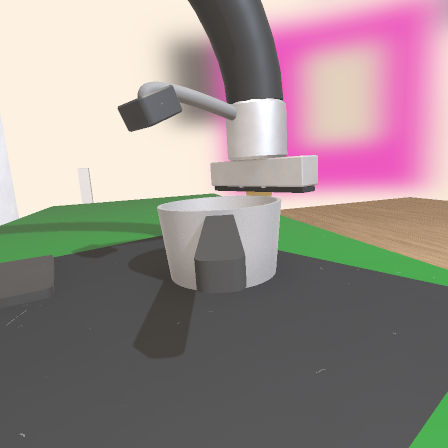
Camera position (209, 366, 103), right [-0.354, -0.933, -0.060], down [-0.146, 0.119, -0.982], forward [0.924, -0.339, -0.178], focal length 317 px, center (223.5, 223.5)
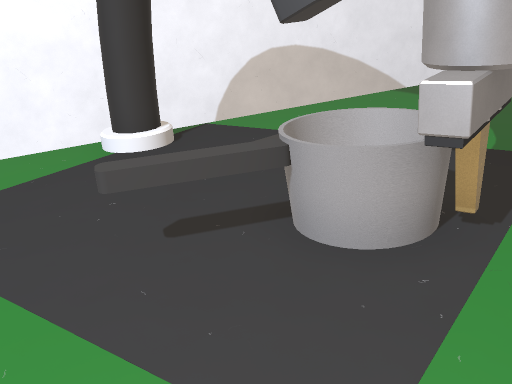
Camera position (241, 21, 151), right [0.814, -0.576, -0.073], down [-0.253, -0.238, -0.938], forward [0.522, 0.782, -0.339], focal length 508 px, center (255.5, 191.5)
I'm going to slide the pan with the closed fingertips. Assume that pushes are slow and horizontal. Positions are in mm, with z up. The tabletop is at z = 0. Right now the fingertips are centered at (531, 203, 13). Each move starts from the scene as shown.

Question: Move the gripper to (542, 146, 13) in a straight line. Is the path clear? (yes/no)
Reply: yes

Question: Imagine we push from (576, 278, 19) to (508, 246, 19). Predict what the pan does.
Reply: It slides, and turns clockwise by about 20° (seen from above).

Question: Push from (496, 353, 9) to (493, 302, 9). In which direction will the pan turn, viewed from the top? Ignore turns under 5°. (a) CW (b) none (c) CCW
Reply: b

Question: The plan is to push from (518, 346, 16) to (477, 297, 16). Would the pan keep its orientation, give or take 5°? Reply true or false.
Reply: false

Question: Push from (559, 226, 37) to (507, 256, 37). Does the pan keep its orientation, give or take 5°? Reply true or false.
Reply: true

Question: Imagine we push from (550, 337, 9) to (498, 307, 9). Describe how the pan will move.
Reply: It slides, and turns counterclockwise by about 15° (seen from above).

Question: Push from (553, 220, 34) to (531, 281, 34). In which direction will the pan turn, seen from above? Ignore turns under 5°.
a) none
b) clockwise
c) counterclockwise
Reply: c

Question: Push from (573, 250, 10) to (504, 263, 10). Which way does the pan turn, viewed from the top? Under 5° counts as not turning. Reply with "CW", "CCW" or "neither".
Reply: neither
